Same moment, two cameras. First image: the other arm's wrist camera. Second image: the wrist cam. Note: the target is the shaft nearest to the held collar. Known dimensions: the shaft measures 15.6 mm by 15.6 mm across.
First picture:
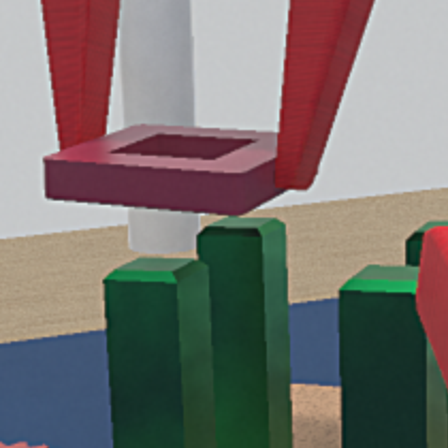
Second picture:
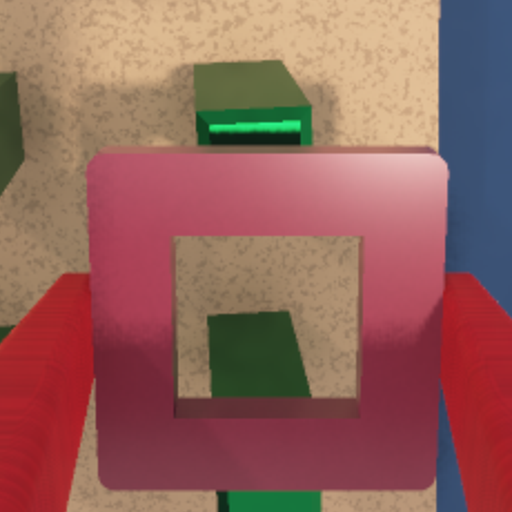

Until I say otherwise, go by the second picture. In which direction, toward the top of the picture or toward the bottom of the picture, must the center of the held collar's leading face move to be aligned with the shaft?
Up
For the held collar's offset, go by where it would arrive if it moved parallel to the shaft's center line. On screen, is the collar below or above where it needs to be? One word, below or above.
below
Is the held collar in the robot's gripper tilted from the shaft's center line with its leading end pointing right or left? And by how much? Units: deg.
Right, 4°
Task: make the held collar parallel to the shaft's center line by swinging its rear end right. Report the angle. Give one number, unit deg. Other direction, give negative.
4
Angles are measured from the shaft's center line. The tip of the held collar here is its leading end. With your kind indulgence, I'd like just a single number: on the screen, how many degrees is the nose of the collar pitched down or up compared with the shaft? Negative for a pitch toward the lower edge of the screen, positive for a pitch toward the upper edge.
-3°
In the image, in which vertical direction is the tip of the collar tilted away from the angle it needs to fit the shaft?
Down
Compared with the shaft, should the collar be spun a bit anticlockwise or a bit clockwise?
anticlockwise
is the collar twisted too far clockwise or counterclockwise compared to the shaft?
clockwise
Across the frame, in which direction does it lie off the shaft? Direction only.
right
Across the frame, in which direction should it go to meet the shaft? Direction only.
left
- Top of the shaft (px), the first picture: (155, 263)
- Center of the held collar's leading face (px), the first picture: (184, 186)
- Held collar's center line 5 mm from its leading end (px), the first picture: (184, 161)
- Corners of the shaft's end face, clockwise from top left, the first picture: (114, 269), (140, 256), (196, 258), (171, 271)
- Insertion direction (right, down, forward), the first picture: [0.06, 0.97, 0.22]
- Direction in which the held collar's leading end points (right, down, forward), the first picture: [0.03, 0.96, 0.28]
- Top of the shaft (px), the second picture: (256, 168)
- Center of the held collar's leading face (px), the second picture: (267, 311)
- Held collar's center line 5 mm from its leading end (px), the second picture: (267, 322)
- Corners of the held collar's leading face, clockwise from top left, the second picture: (94, 145), (439, 145), (427, 466), (106, 466)
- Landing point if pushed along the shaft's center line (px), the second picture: (261, 284)
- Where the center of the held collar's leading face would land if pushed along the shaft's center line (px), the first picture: (187, 248)
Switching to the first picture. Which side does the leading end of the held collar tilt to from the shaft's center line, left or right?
Left
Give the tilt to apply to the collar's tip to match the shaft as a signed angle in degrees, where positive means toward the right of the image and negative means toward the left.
+2°
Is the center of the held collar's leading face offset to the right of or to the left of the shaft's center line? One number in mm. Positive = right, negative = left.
6.6
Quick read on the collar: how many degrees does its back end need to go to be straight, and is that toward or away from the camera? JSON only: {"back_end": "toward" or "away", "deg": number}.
{"back_end": "away", "deg": 4}
